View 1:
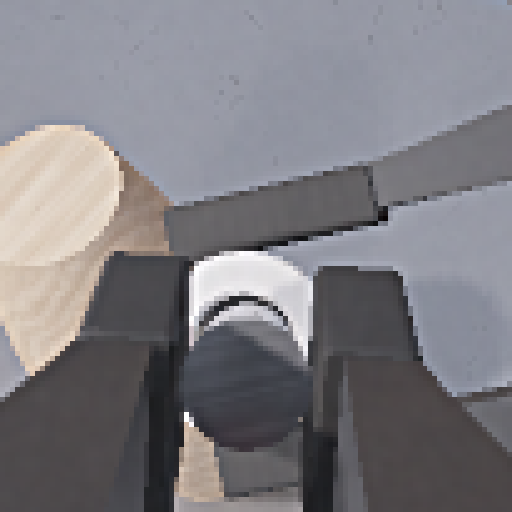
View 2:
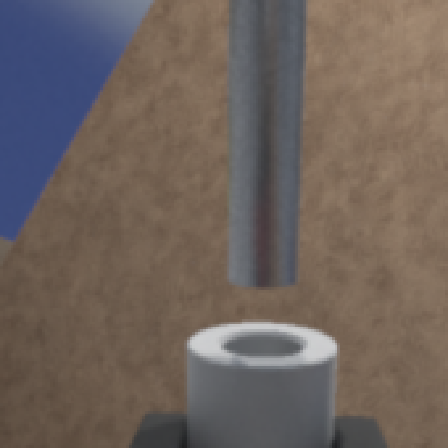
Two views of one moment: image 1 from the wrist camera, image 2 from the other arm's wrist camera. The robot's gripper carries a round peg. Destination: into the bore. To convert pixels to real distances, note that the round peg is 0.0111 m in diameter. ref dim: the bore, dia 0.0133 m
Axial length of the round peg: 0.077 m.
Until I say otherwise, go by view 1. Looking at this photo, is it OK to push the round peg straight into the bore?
Yes. It's lined up and straight, so guide it straight in.
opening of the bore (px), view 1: (244, 347)
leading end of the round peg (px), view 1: (248, 349)
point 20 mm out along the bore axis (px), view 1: (244, 352)
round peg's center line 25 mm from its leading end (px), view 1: (247, 358)
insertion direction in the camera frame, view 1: [0.04, -0.02, 1.00]
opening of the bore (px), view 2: (262, 343)
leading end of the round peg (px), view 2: (263, 279)
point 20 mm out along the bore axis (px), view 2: (265, 217)
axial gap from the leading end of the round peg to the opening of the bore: 10.5 mm
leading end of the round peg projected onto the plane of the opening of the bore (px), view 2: (261, 344)
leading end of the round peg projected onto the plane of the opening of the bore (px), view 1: (248, 347)
